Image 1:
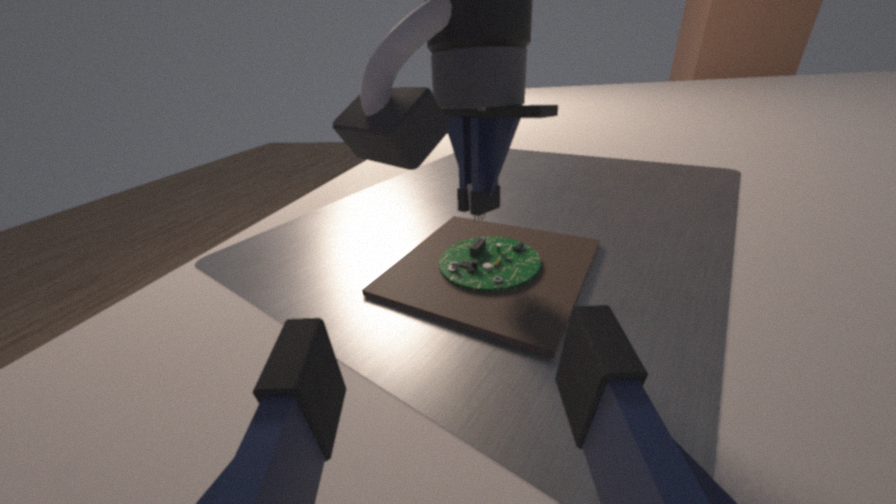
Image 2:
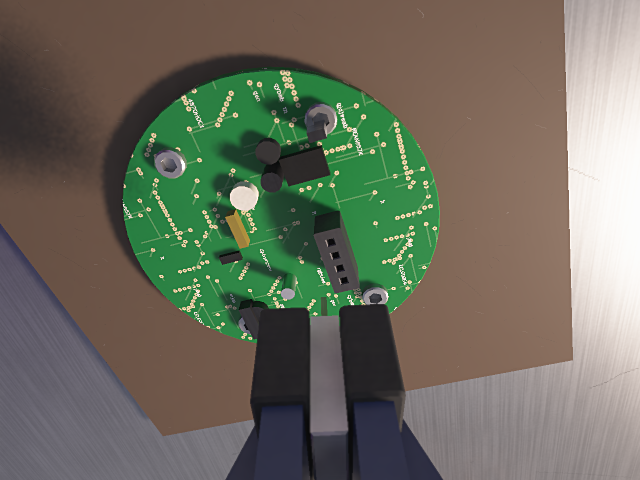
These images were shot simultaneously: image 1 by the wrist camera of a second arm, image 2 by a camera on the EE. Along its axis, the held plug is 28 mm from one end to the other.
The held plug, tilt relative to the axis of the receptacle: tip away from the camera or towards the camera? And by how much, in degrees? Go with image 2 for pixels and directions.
away, 1°

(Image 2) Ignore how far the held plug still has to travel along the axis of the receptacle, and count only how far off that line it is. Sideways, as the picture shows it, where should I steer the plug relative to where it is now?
Further right

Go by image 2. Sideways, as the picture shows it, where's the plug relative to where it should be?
Too far left

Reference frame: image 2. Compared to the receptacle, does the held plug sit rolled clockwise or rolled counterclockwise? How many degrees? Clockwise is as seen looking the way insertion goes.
clockwise, 15°
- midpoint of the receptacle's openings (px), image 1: [477, 242]
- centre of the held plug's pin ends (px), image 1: [480, 220]
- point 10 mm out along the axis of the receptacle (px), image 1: [477, 230]
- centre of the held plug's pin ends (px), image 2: [324, 322]
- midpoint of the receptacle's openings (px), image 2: [337, 262]
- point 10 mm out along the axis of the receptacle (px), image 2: [338, 290]
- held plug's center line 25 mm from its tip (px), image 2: [330, 447]
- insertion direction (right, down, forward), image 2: [0.01, -0.51, 0.86]
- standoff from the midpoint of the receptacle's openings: 18.2 mm
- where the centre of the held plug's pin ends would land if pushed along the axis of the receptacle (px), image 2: [325, 264]
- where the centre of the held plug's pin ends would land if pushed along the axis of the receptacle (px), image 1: [480, 243]

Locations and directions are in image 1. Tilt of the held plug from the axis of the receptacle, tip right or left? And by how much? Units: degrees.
right, 2°
